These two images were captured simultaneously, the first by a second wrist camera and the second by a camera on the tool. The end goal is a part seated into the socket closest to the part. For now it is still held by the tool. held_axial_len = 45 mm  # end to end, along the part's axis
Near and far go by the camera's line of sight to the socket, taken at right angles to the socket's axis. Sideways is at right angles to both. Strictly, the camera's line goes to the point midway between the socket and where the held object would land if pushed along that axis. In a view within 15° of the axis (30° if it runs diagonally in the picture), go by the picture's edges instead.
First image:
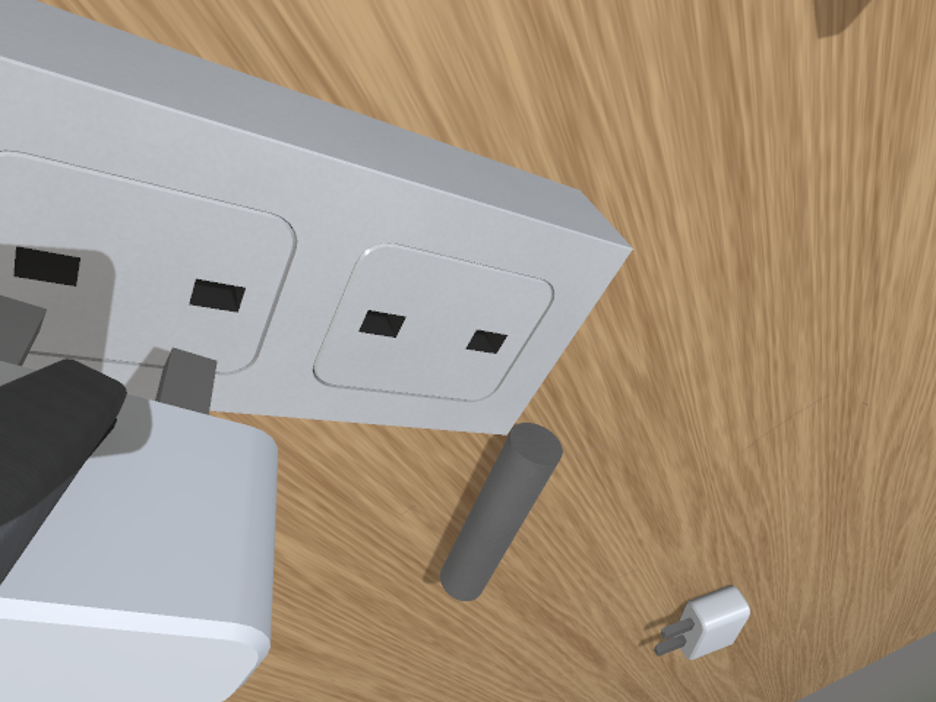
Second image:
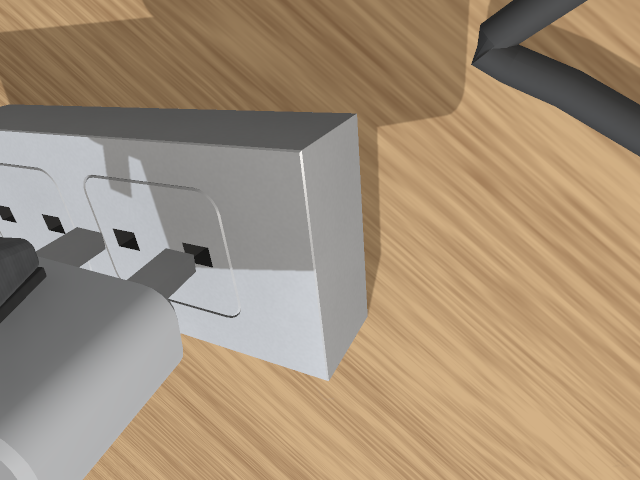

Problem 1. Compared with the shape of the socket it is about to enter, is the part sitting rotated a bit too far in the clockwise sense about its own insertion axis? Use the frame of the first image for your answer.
Yes
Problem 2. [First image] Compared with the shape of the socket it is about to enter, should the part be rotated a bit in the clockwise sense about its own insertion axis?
No
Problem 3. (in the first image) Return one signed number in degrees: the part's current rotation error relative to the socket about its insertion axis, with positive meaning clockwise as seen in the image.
7
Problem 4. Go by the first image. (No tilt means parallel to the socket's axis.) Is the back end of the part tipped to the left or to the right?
left
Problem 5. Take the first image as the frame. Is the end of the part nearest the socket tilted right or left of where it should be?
right
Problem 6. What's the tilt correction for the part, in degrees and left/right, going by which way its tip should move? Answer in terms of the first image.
8° left
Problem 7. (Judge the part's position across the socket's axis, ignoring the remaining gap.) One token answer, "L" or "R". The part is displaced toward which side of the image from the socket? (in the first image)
L
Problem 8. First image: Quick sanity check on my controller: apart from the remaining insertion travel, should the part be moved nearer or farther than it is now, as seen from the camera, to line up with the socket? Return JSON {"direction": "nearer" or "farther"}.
{"direction": "nearer"}
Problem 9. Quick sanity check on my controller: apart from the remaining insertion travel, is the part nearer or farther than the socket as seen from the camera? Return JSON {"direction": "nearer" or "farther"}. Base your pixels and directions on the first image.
{"direction": "farther"}
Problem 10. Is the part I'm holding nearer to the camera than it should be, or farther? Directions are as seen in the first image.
It's farther than it should be.
